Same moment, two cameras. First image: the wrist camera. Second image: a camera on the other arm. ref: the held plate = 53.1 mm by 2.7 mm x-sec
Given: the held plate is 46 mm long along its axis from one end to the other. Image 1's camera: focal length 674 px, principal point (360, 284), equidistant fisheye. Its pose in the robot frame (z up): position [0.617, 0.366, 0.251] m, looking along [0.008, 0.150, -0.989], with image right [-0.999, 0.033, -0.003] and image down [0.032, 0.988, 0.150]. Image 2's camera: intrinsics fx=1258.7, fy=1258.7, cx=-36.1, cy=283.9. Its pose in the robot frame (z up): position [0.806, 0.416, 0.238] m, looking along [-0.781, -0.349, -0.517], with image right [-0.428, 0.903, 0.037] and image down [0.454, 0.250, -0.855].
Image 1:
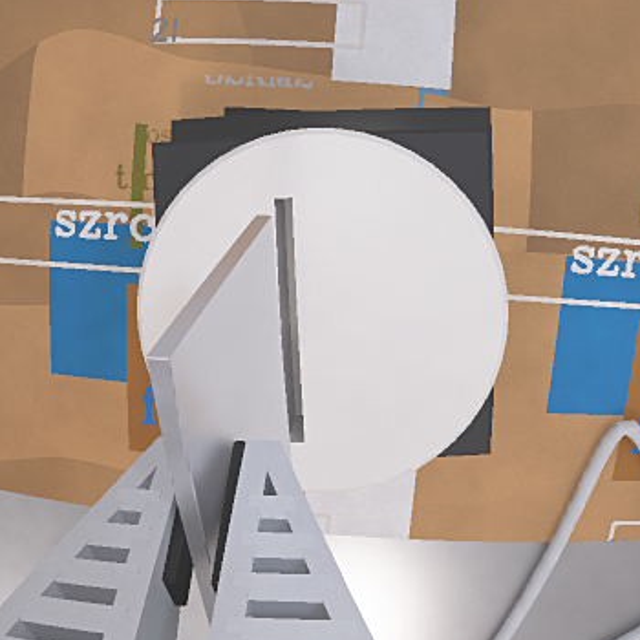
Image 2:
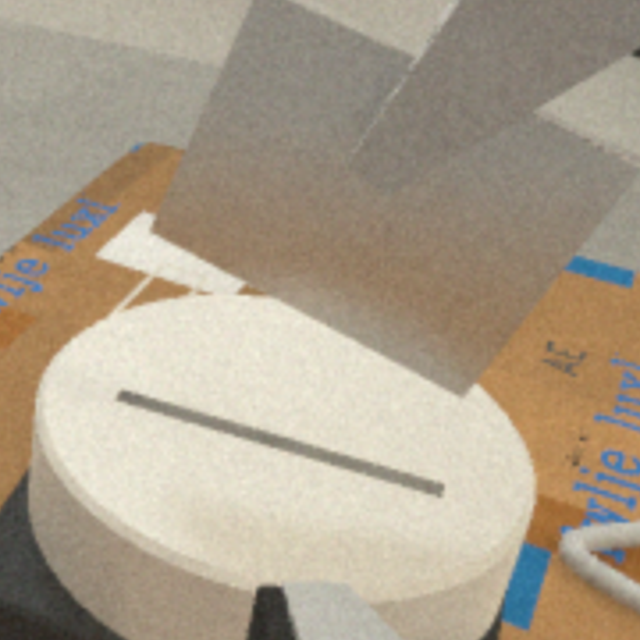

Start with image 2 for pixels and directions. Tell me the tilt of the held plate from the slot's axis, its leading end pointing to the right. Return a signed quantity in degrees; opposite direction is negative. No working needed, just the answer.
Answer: -15

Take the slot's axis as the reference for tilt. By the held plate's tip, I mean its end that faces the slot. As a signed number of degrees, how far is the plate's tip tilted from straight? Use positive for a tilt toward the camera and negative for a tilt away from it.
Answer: -9°

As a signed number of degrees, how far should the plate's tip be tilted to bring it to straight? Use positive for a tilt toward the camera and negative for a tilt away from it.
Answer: +9°

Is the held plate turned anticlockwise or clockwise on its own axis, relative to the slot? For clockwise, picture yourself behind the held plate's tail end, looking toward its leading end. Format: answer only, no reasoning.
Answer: clockwise

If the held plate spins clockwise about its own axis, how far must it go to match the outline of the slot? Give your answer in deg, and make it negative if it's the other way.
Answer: -2
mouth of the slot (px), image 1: (289, 324)
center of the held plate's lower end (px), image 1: (275, 357)
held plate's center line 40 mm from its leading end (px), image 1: (208, 511)
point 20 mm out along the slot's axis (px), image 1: (277, 347)
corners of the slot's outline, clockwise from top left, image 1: (274, 198), (292, 197), (304, 442), (288, 442)
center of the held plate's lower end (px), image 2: (303, 308)
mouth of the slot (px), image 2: (273, 440)
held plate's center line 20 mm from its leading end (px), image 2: (360, 213)
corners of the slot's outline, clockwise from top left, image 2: (121, 388), (444, 484), (441, 498), (113, 400)
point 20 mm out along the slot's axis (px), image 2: (293, 339)
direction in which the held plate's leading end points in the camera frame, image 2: [-0.22, 0.70, 0.68]
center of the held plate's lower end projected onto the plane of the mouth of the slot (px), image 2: (276, 440)
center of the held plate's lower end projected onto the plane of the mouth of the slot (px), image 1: (290, 326)

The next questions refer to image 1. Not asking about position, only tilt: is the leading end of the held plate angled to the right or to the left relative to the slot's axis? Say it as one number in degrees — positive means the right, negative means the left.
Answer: 6

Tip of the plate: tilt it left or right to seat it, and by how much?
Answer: Left by 6°
